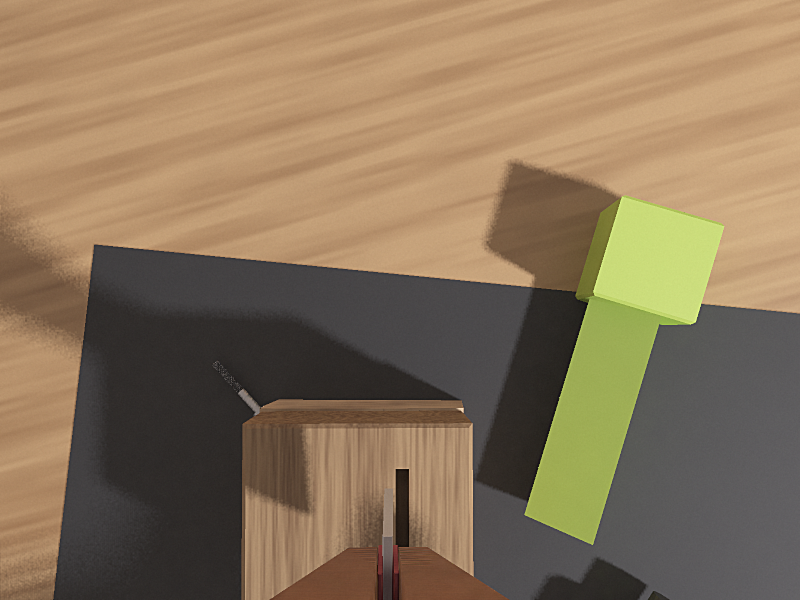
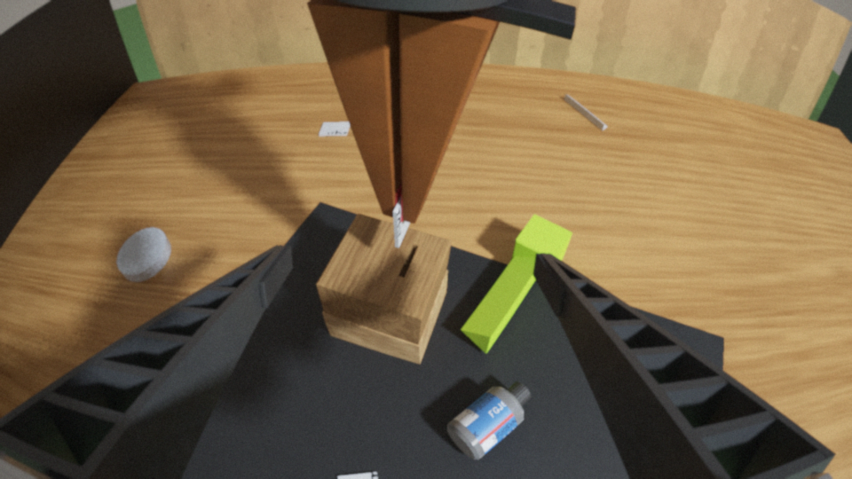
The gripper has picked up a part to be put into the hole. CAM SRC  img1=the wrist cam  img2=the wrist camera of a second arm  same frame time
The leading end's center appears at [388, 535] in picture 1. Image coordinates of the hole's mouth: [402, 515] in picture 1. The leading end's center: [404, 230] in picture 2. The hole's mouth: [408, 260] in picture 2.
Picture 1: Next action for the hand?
Tilt the part's back end 5.8° toward the top of the picture, pivoting on its leading end. Shift the part 3.8 mm right and 1.0 mm toward the bottom of the picture. Then slide it straight in.
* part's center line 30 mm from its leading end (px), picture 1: [387, 588]
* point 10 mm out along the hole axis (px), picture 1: [402, 524]
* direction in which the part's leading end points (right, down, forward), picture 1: [-0.01, -0.06, 1.00]
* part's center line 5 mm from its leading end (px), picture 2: [404, 225]
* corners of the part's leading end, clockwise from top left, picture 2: [409, 214], [413, 215], [398, 248], [395, 247]
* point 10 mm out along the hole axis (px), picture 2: [409, 250]
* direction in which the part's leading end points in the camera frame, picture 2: [-0.03, 0.56, 0.83]
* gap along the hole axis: 25.0 mm
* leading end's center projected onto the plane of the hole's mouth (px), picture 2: [403, 257]
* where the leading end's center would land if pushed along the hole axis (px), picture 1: [388, 511]
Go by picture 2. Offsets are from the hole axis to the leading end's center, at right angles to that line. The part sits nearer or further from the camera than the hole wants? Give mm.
Further, 2.1 mm.
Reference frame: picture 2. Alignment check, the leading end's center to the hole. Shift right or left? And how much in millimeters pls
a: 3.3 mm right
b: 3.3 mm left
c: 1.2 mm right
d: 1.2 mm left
a
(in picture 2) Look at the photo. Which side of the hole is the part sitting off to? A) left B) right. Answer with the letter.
A
